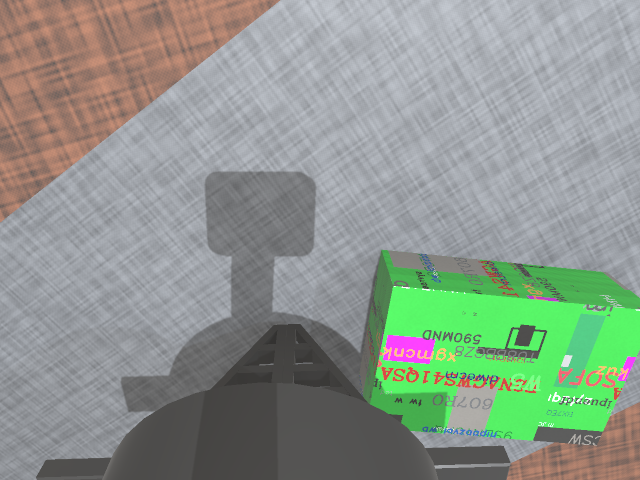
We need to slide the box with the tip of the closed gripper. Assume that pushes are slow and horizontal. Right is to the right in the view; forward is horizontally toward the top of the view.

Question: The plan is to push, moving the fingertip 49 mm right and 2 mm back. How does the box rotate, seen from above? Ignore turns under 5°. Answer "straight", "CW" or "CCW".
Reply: straight

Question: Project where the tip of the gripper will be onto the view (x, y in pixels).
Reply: [415, 333]

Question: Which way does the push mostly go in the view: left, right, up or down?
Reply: right

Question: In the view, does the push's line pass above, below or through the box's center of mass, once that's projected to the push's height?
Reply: Through it

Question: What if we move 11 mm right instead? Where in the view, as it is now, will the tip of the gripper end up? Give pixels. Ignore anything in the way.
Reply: [315, 329]

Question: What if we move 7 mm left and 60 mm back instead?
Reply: [275, 449]

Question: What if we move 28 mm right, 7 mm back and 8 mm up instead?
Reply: [361, 356]
